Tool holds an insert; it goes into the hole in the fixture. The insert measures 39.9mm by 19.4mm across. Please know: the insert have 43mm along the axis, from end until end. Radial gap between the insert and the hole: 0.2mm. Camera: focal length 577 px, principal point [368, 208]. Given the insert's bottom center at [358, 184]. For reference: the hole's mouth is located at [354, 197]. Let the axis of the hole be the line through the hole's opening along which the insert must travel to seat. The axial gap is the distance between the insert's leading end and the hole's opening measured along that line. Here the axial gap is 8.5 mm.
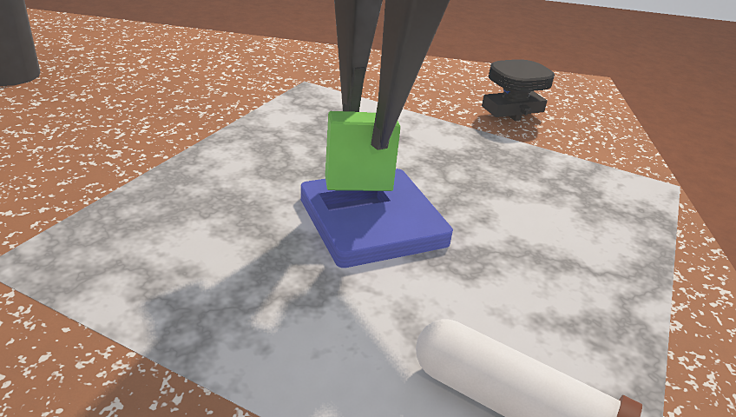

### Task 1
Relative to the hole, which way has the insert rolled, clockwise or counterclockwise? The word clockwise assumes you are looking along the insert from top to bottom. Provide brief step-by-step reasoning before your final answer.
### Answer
Across its bottom, its midline runs from [327, 183] to [388, 185]
Matched to the hole, that would run from [329, 187] to [386, 181]
So it's rolled about 15° clockwise
Answer: clockwise
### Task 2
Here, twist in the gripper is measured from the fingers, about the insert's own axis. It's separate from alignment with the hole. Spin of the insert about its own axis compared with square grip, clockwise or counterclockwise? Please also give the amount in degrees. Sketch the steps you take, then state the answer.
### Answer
Across its bottom, its midline runs from [327, 183] to [388, 185]
Square in the fingers, that would run from [332, 190] to [382, 178]
So it's rolled about 28° clockwise
Answer: clockwise, 28°
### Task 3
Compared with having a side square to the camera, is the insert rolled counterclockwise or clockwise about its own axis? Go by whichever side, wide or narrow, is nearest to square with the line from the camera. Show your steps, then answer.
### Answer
Across its bottom, its midline runs from [327, 183] to [388, 185]
Square to the camera, that would run from [327, 181] to [388, 187]
So it's rolled about 9° counterclockwise
Answer: counterclockwise
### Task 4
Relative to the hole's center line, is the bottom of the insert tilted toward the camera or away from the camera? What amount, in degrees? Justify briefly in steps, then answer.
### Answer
Bottom at [358, 184]
30 mm back along its center line: [362, 138]
If it were straight, that would be at [362, 140]
The difference has a component of 2.3 px away from the camera
At about 0.79 px/mm, that's 2.3 / 0.79 = 2.9 mm
Its top leans asin(2.9 / 30) = 6° that way, so its bottom points toward the camera
Answer: toward, 6°
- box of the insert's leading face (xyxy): [326, 177, 390, 191]
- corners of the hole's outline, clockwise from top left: [318, 193], [378, 184], [390, 201], [329, 210]
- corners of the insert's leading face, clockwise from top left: [326, 177], [386, 178], [390, 191], [328, 190]
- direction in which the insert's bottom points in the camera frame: [-0.08, 0.87, 0.48]
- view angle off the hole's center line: 57°
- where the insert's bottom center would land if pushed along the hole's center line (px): [357, 196]
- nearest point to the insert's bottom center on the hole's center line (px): [355, 185]
